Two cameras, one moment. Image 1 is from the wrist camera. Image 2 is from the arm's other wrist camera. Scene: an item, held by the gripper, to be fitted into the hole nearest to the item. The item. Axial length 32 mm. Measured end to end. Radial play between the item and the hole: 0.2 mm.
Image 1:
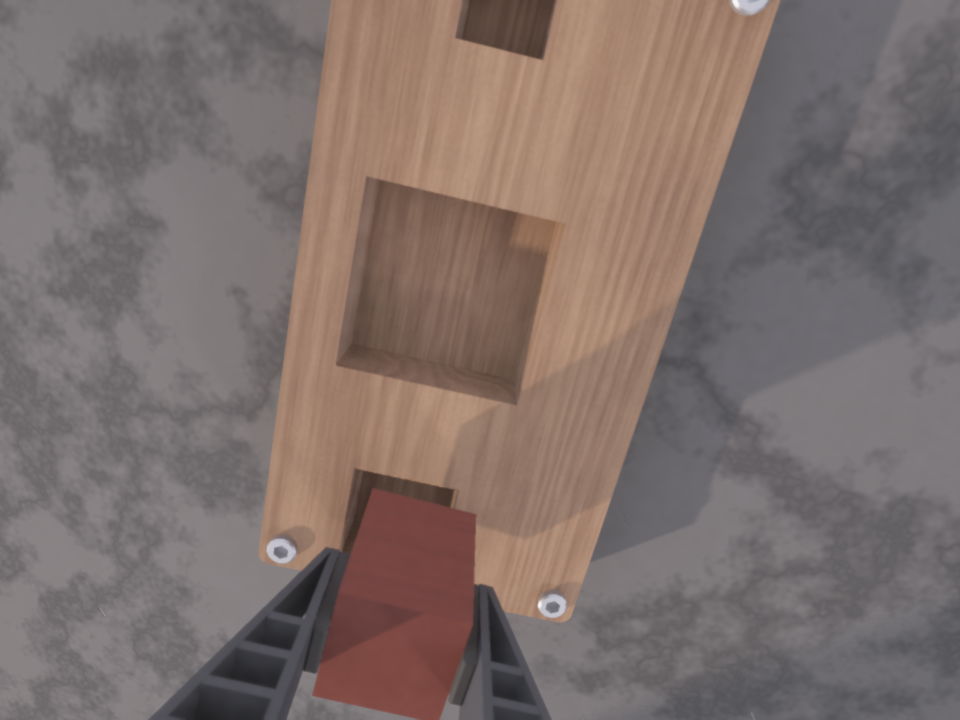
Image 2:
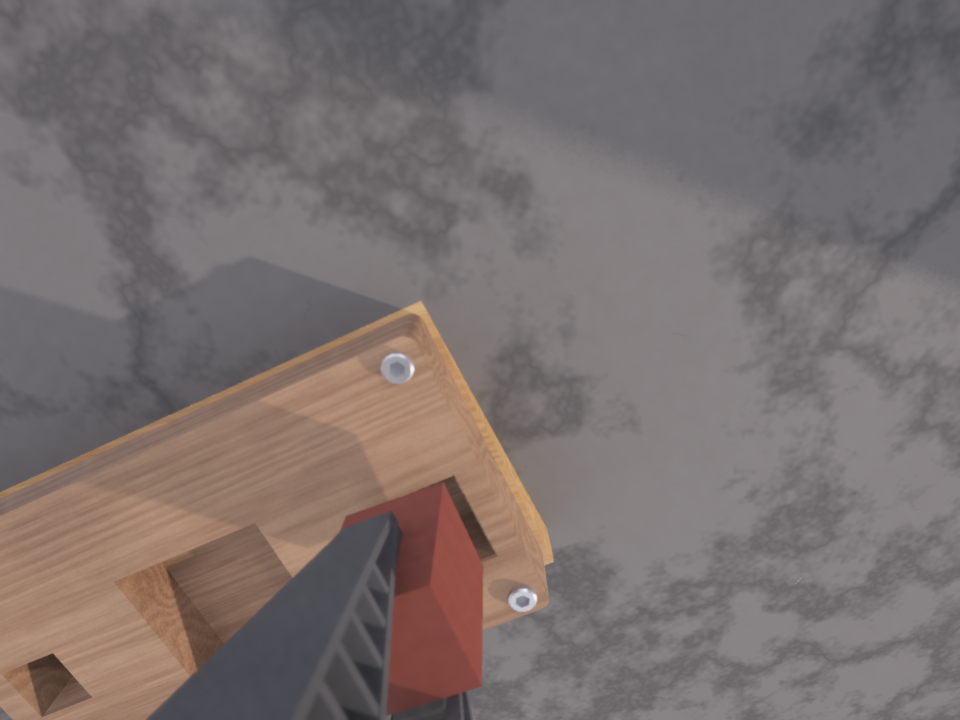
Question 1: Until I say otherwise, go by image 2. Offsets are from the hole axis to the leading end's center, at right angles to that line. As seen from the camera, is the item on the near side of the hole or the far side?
near
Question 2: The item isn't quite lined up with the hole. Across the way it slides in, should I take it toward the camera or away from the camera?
away
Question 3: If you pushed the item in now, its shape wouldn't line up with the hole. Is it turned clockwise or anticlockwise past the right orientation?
It's turned clockwise past it.
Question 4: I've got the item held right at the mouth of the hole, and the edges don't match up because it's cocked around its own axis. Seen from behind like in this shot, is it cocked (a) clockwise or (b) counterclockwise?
a
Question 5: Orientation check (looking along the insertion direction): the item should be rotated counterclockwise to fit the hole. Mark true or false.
True
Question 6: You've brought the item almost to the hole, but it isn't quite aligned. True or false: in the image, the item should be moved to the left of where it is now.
False
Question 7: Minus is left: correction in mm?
2.8 mm
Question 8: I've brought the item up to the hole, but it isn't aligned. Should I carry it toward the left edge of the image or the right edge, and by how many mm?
The right edge, 2.8 mm
